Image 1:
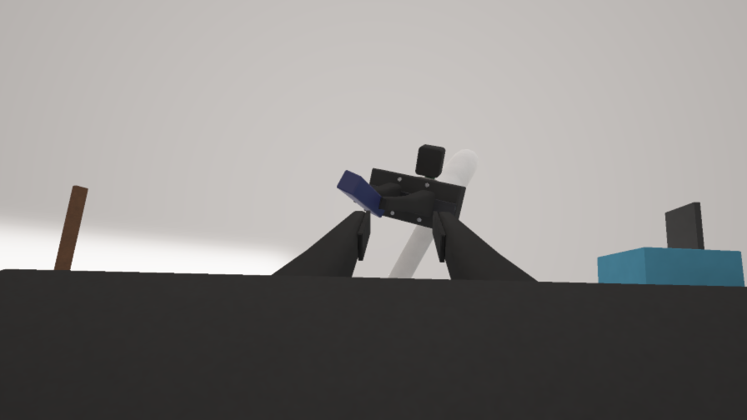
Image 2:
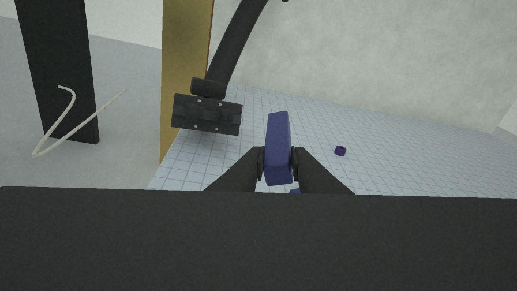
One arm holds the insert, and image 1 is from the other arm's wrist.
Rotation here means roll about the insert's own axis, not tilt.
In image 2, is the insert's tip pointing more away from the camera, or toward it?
away
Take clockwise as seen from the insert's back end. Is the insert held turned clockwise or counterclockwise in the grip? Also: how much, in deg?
counterclockwise, 11 deg
